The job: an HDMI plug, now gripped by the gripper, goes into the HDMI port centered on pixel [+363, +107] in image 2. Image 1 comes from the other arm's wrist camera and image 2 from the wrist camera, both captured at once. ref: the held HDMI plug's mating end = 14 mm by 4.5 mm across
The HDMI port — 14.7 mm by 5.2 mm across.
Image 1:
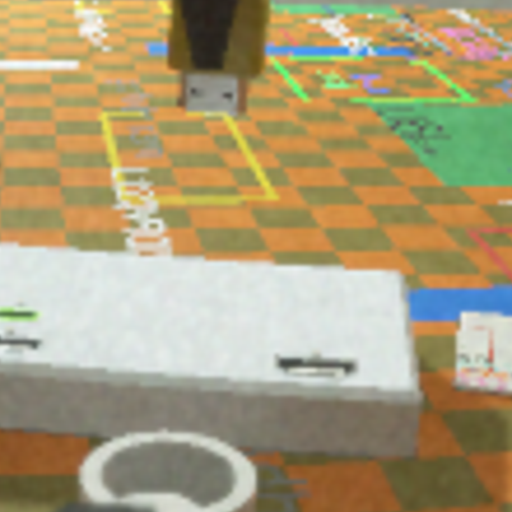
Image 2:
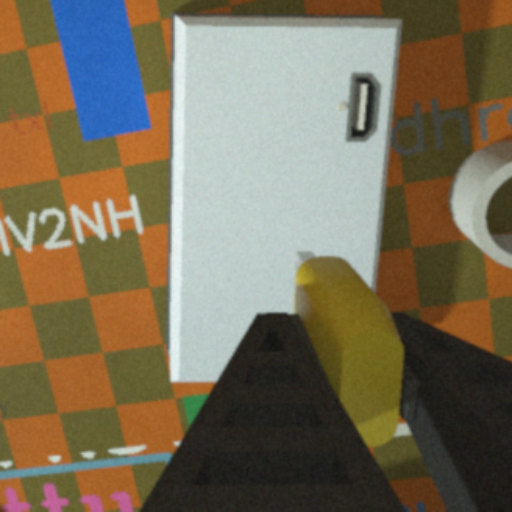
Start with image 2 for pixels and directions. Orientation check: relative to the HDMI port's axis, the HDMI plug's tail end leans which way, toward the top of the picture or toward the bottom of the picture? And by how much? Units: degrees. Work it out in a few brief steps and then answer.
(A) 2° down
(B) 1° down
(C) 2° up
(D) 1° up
Tip at (306, 287)
20 mm back along its center line: (344, 348)
If it were straight, that would be at (342, 353)
The difference has a component of 4.5 px toward the top of the picture
At about 6.26 px/mm, that's 4.5 / 6.26 = 0.7 mm
Its tail end leans asin(0.7 / 20) = 2° that way, so its tip points toward the bottom of the picture
Final answer: C

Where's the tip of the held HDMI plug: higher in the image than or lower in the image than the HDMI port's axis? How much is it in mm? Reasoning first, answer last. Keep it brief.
Tip at (306, 287), HDMI port at (363, 107)
Gap along the axis ≈ 44.7 mm
Pushed straight in, it lands at (260, 204)
Its miss has a component of 96.1 px toward the bottom of the picture
Scale that way ≈ 3.94 px/mm
Offset = 96.1 / 3.94 = 24.4 mm
Final answer: lower, 24.4 mm

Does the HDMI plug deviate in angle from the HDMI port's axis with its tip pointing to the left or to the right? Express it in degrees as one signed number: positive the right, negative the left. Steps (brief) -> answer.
Tip at (306, 287)
20 mm back along its center line: (344, 348)
If it were straight, that would be at (342, 353)
The difference has a component of 2.1 px to the right
At about 6.94 px/mm, that's 2.1 / 6.94 = 0.3 mm
Its tail end leans asin(0.3 / 20) = 1° that way, so its tip points to the left
Final answer: -1
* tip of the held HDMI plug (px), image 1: (211, 109)
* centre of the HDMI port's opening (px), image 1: (316, 367)
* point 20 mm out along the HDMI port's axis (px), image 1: (324, 280)
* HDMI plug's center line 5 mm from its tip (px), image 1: (213, 87)
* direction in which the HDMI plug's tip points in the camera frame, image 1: [-0.10, 0.92, 0.39]
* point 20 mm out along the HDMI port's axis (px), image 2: (397, 124)
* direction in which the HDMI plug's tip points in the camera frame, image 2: [-0.03, -0.19, 0.98]
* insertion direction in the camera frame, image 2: [-0.01, -0.22, 0.98]
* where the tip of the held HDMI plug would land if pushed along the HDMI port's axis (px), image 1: (203, 301)

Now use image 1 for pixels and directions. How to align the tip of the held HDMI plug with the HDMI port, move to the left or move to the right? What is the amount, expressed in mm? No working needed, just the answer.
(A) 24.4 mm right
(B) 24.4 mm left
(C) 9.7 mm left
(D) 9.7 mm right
A

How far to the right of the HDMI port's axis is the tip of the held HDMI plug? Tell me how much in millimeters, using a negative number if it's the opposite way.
-24.4
